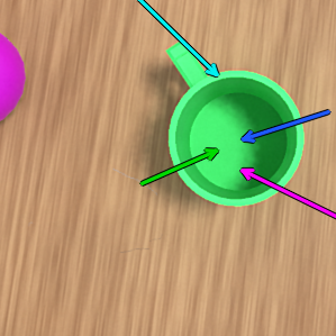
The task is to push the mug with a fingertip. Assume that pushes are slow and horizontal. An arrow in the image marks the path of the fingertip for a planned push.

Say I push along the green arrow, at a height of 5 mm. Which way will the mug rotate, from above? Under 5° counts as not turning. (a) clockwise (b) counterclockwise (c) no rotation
b
